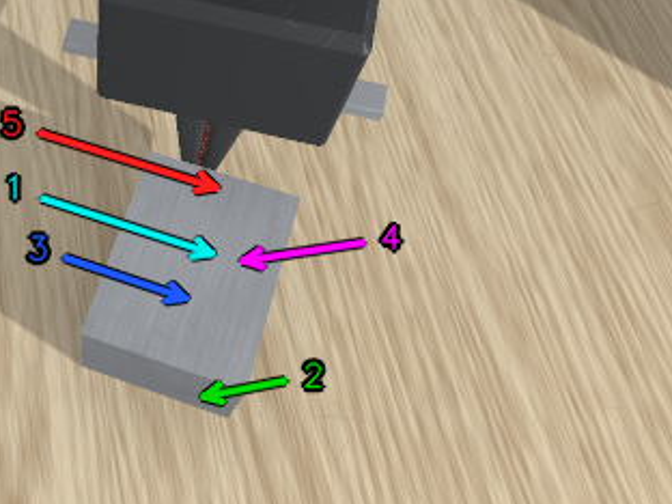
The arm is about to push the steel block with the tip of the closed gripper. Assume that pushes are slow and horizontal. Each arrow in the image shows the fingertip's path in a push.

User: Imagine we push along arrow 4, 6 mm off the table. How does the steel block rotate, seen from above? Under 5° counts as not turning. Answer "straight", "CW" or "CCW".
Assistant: CCW
